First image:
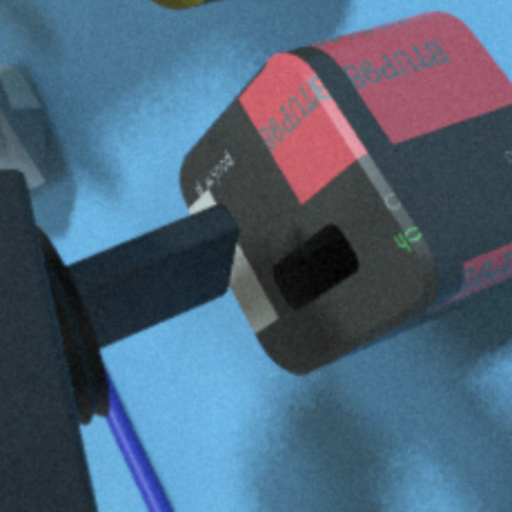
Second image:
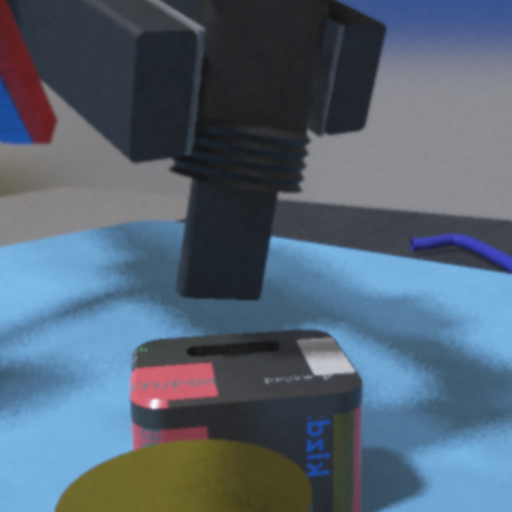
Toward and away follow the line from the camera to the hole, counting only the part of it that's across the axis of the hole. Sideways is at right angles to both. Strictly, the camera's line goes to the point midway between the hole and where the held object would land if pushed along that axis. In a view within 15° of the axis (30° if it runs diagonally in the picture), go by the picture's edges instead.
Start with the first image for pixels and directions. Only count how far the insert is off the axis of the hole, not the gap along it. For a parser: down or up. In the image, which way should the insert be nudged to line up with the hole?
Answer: down
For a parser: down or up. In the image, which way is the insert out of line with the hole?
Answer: up
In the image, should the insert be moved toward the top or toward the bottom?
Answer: Bottom
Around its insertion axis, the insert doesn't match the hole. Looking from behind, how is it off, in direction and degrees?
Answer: Counter-clockwise by 17°
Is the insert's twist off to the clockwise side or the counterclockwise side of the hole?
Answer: counterclockwise
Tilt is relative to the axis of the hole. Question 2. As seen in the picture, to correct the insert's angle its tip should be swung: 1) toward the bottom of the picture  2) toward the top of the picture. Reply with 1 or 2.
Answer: 1
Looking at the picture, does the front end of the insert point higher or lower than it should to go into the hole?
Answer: higher
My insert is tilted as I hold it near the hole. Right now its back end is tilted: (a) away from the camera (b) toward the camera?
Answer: a
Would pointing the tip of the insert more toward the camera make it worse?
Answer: Yes
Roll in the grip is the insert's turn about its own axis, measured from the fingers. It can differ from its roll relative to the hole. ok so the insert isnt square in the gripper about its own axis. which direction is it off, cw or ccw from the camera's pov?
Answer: cw
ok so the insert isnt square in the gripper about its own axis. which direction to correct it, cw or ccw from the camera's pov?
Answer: ccw
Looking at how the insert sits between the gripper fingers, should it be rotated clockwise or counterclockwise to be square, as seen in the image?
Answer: Counterclockwise
